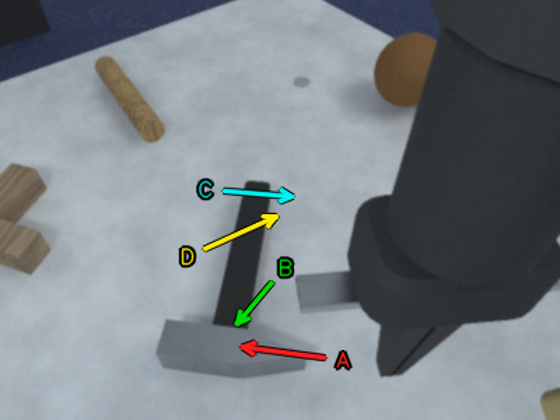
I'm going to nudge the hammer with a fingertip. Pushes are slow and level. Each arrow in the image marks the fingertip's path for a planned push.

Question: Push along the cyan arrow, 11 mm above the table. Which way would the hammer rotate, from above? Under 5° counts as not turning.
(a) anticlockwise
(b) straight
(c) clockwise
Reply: c
